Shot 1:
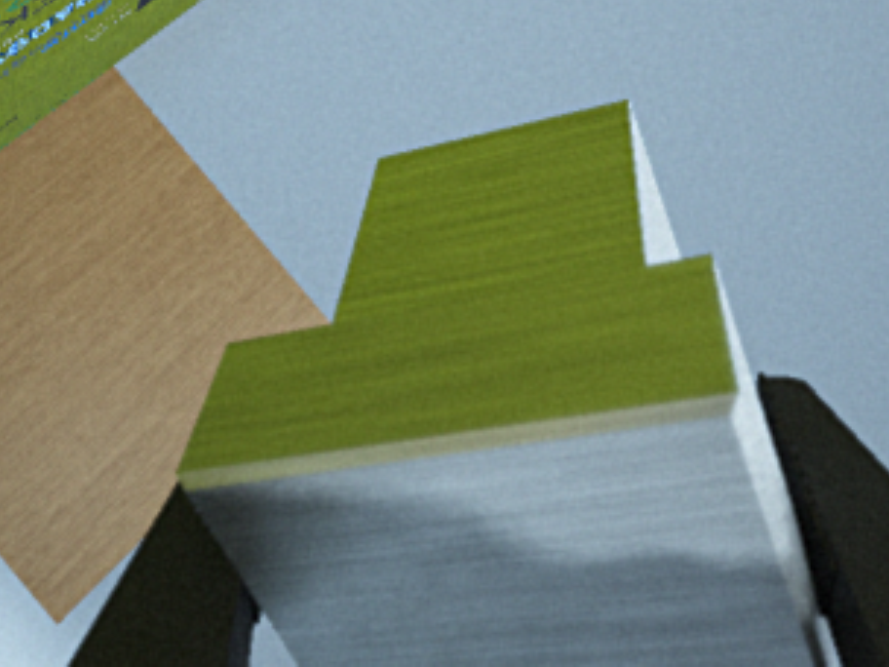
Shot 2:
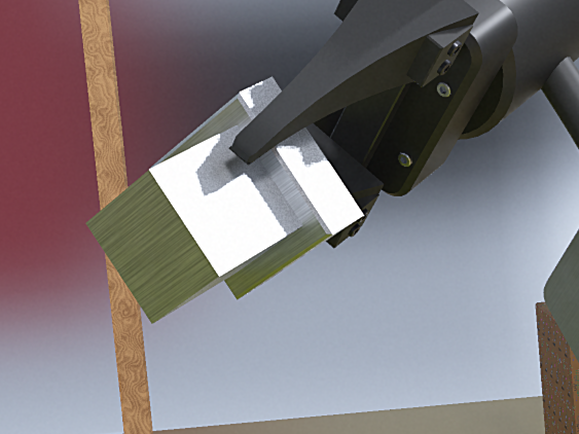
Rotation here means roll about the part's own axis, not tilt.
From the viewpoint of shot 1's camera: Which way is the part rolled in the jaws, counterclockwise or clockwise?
counterclockwise

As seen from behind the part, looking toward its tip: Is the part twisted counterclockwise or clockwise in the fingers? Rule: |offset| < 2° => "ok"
counterclockwise

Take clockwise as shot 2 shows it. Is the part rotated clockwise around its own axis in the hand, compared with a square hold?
yes

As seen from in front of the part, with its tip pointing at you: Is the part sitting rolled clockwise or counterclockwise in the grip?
clockwise
